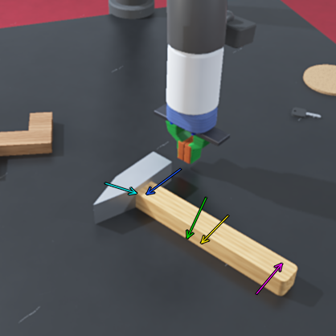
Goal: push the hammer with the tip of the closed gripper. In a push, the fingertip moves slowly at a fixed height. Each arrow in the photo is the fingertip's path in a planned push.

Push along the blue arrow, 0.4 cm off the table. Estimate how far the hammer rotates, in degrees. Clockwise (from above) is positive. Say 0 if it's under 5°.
0
